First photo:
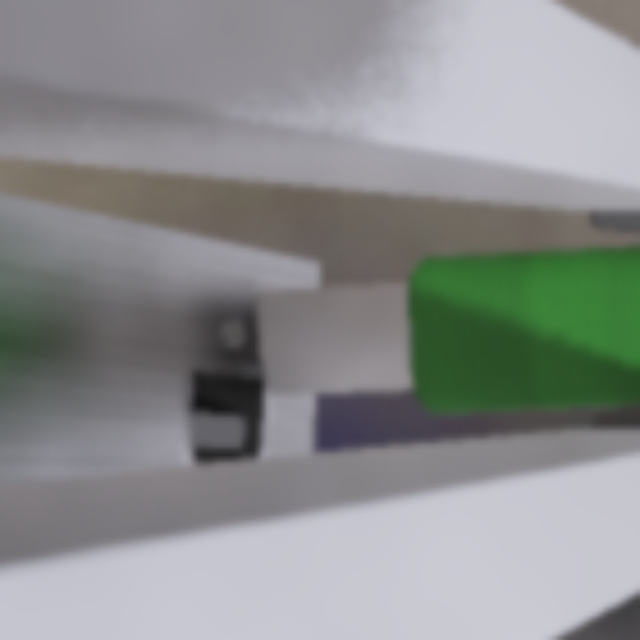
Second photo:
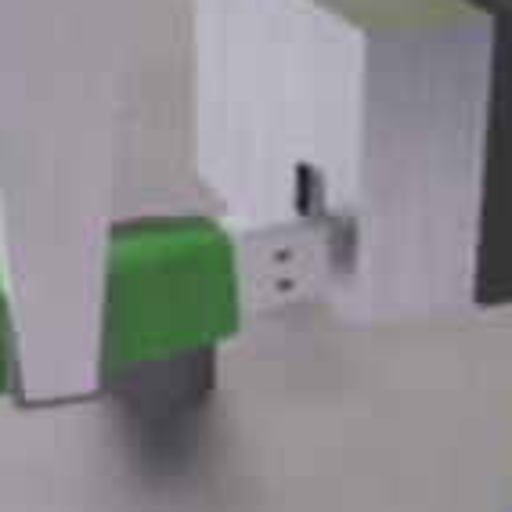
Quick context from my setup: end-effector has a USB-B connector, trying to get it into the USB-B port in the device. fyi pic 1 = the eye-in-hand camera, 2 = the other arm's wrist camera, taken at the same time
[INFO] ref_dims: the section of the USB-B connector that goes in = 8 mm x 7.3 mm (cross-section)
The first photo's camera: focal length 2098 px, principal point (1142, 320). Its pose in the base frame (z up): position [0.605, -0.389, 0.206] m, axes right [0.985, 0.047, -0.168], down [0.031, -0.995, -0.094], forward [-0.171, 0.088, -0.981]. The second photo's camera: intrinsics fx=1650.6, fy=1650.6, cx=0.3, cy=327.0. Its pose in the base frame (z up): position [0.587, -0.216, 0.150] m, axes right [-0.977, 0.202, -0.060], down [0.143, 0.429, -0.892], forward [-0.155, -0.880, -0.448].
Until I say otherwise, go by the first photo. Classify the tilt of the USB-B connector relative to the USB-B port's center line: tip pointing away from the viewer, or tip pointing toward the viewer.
Toward

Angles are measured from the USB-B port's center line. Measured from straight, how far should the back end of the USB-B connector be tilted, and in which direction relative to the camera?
4°, toward the camera

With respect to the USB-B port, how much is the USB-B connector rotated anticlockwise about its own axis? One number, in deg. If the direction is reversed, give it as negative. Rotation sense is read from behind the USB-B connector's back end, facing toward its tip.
5

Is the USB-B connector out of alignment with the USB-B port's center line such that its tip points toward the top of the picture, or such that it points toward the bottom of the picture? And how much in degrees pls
2° down

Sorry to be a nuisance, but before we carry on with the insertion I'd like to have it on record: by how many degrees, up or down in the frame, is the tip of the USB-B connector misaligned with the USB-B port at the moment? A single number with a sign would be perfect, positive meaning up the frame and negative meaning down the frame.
-2°

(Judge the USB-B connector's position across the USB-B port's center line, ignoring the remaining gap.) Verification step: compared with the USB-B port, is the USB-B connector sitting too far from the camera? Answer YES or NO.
YES
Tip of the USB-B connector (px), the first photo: (286, 343)
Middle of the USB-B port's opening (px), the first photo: (226, 431)
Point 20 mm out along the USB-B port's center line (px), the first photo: (497, 429)
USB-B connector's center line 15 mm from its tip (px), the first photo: (489, 333)
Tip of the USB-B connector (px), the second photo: (315, 250)
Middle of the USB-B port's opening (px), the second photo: (308, 197)
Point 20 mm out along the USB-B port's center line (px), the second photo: (148, 223)
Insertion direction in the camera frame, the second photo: [0.97, -0.16, 0.19]
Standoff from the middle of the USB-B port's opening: 1.8 mm
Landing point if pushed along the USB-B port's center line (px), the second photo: (330, 247)
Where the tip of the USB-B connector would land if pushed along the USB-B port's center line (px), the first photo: (262, 343)

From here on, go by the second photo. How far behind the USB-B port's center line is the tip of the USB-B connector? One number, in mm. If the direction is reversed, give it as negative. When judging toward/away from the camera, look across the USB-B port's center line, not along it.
-4.2

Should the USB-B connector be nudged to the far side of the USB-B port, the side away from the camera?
Yes
